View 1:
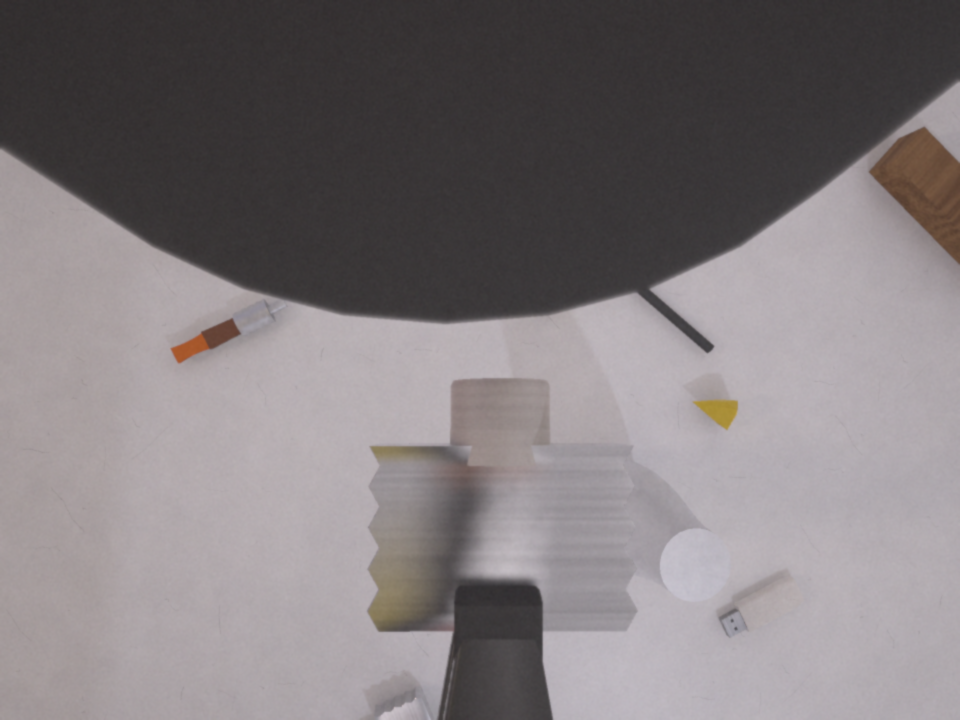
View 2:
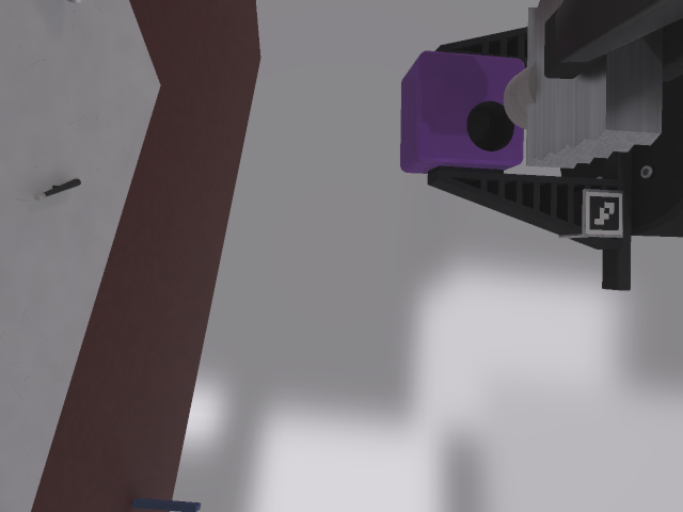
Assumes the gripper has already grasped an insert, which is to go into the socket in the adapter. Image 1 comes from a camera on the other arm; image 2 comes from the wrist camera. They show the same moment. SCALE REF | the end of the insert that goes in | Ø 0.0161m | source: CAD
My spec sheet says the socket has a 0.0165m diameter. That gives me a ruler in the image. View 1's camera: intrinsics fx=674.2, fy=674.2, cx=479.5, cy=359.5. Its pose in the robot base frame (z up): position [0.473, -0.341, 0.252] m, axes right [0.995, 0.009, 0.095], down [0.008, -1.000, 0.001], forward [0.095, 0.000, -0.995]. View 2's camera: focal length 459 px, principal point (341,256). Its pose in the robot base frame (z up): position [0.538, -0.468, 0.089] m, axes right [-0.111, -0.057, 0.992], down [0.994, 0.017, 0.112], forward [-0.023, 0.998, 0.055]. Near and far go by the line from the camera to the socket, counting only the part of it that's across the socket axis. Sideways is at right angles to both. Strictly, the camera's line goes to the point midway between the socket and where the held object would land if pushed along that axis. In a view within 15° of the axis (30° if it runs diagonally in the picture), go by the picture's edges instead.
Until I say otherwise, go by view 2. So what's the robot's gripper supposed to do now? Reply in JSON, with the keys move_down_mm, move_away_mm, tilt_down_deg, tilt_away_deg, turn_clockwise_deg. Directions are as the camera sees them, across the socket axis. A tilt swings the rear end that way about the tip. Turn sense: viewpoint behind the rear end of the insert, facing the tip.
{"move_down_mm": 0.1, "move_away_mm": -0.1, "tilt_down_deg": 0, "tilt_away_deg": 0, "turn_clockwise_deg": 0}
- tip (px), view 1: (499,381)
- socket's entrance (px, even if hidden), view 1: (500,242)
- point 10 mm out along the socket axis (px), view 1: (500,302)
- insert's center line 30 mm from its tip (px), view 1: (500,570)
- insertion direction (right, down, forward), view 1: [0.00, -1.00, 0.09]
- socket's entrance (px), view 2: (490,126)
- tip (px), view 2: (529,101)
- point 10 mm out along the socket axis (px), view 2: (505,116)
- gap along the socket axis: 22.9 mm
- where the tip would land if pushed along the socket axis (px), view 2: (490,125)
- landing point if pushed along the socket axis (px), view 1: (499,242)
